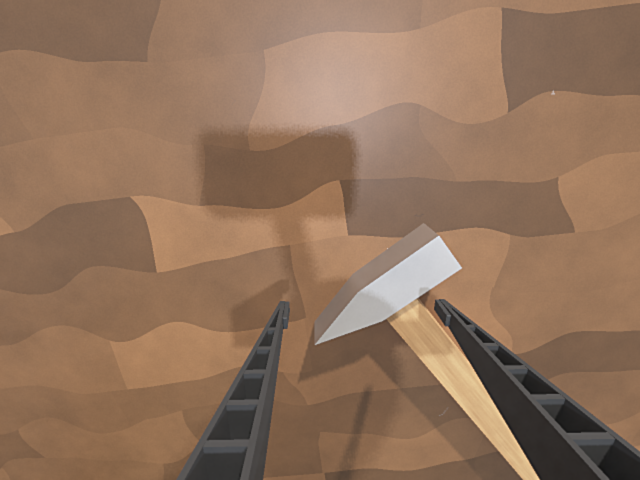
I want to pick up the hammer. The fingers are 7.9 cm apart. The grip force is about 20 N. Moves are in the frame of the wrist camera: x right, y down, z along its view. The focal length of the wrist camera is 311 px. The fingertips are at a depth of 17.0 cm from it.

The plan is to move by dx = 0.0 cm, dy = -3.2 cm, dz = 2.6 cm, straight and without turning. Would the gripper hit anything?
Yes.

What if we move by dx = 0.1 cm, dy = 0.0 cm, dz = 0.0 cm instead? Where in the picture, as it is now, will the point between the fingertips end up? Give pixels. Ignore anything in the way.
(363, 305)

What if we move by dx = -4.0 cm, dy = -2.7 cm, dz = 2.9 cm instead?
(293, 253)

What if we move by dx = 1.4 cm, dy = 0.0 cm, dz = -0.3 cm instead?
(389, 306)

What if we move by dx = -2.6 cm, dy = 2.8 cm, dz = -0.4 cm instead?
(315, 359)

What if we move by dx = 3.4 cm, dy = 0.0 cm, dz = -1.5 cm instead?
(434, 310)

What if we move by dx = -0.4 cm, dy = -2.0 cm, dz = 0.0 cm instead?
(355, 268)

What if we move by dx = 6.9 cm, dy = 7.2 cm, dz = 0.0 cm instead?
(489, 437)

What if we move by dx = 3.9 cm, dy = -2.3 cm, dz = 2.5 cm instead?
(418, 260)
